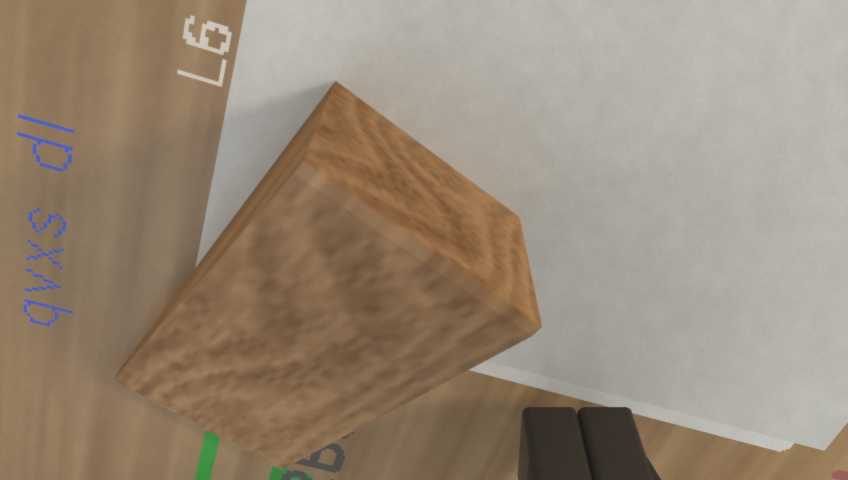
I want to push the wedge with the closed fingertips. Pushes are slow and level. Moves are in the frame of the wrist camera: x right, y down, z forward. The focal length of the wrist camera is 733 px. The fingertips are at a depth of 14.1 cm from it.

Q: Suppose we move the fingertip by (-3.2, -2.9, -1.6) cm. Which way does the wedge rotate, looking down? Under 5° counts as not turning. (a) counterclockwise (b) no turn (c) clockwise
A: a

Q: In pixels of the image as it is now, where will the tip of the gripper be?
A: (402, 301)
